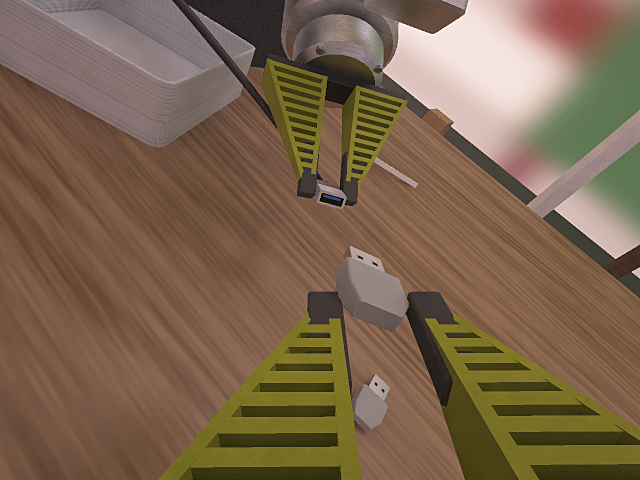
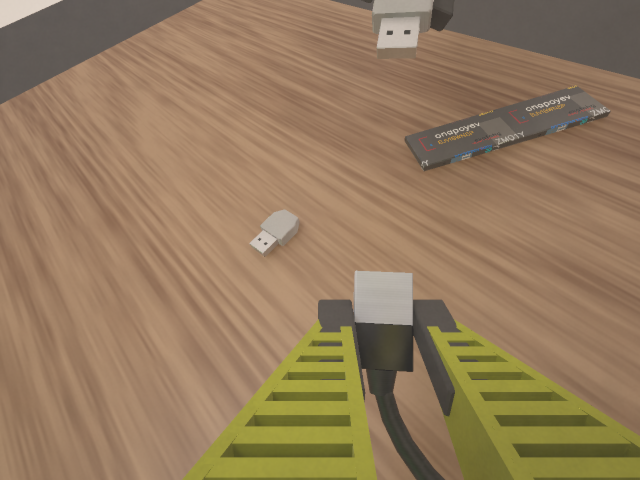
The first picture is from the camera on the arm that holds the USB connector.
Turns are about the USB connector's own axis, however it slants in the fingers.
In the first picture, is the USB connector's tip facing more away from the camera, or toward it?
Away

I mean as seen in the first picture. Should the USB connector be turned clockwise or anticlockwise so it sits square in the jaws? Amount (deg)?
Anticlockwise, 26°

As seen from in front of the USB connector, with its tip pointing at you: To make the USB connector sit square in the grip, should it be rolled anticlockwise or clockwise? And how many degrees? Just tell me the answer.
Clockwise, 26°

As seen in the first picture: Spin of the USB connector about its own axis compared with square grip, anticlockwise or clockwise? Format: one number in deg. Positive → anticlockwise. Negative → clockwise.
-26

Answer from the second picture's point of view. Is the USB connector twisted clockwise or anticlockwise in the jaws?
Anticlockwise
